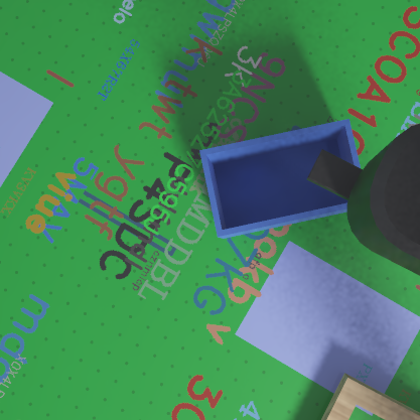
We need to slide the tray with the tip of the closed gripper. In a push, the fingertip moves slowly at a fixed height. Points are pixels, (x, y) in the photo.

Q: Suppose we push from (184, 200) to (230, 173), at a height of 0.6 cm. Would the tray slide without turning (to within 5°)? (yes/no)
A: no
